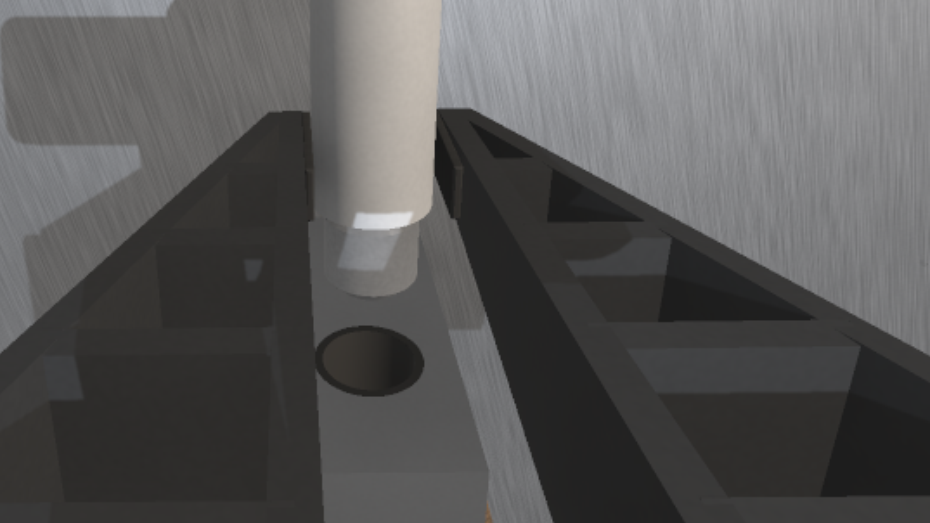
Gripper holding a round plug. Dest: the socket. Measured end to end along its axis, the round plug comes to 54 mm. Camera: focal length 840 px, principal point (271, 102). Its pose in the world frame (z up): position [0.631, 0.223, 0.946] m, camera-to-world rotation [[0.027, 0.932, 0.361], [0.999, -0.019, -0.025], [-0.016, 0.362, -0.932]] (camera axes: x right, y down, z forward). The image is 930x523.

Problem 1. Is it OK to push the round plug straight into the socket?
Yes. It's lined up and straight, so guide it straight in.

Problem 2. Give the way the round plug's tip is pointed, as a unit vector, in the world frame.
[1.00, 0.00, 0.00]

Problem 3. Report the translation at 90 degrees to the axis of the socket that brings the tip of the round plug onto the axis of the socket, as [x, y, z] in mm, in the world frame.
[0.0, 0.0, 0.1]

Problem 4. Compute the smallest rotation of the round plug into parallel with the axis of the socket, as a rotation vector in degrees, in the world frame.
[0, 0, 0]

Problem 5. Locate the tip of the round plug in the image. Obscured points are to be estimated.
(369, 281)

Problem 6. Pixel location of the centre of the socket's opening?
(368, 359)

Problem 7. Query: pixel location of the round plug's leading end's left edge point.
(337, 280)

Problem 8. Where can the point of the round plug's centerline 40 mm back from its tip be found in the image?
(374, 28)

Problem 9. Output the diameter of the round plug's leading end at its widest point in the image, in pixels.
65 px

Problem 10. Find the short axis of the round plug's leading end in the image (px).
36 px

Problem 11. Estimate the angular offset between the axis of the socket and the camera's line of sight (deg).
51.9 degrees

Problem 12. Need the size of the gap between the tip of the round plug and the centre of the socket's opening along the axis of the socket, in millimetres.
14.2 mm

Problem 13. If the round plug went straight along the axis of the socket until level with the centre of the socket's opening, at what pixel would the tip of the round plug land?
(368, 358)
